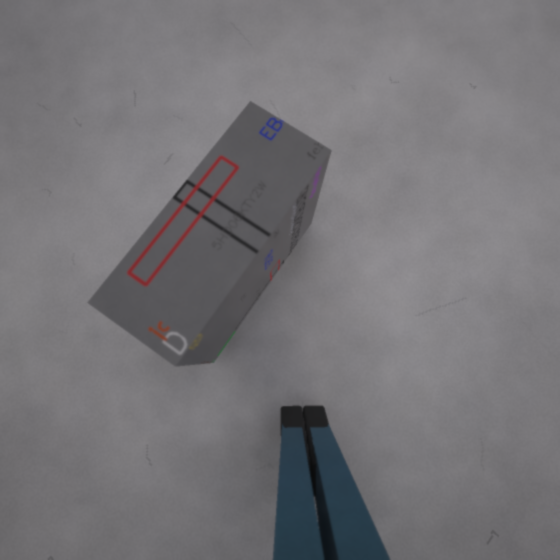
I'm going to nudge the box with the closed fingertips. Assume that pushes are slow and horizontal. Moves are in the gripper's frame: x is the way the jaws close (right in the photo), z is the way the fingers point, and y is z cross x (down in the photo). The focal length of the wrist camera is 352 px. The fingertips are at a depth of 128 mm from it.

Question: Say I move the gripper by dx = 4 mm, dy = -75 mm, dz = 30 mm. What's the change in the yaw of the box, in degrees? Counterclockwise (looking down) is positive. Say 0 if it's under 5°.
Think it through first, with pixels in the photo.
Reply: The push goes from [302, 419] to [307, 212].
In the photo, it goes mostly up.
The center of mass is at [229, 252]. Projected to the push's height, it's at [236, 268].
The push's line passes right of the center of mass.
Pushing up, right of the center of mass, turns it counterclockwise.
Answer: 14
